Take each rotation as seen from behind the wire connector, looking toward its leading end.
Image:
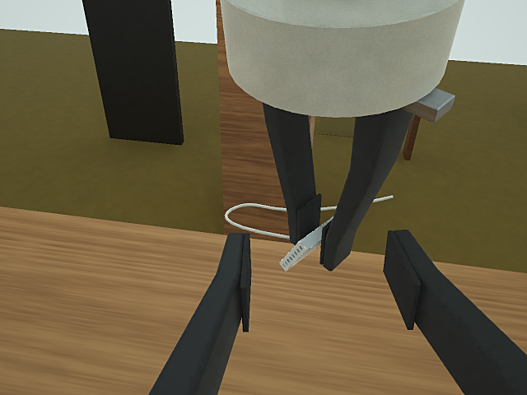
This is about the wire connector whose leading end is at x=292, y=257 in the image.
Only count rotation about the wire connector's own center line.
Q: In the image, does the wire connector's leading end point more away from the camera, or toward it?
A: toward
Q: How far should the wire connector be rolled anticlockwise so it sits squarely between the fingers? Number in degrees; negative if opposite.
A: -24
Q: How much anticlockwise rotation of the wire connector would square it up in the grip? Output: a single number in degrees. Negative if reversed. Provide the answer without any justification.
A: -24
